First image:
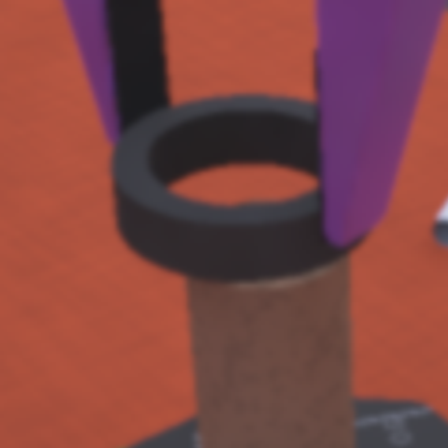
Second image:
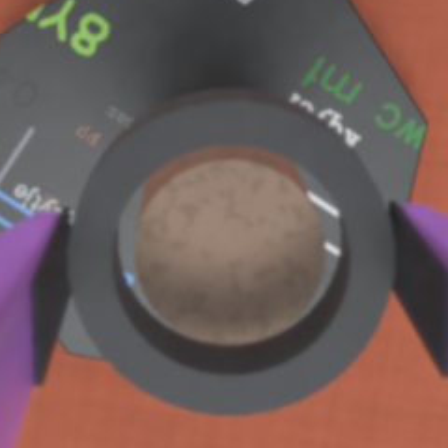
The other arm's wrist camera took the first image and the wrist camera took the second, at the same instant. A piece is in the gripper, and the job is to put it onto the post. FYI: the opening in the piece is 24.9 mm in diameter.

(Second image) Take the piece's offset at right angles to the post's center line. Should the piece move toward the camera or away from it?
away
